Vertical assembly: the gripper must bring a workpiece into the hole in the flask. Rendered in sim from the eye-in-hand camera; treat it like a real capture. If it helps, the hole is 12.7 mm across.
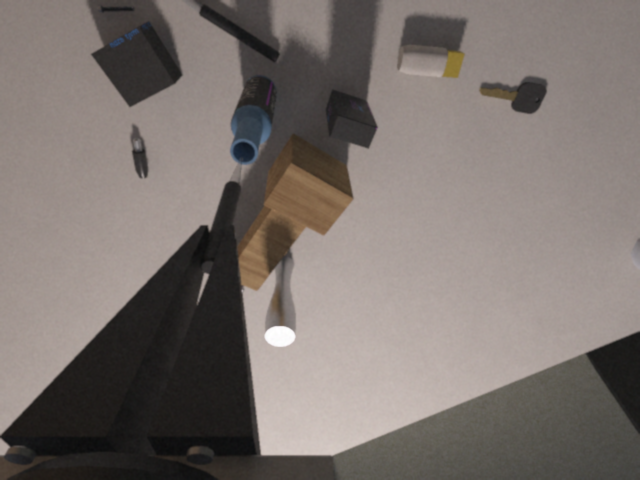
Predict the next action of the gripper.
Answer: It's lined up and straight, so push it straight in.
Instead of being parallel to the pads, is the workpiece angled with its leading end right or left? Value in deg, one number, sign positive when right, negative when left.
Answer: -2
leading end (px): [241, 158]
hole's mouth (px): [243, 152]
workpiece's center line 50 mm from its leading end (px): [228, 205]
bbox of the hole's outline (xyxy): [232, 141, 255, 162]
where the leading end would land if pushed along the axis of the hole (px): [243, 152]
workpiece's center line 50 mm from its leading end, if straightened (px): [228, 205]
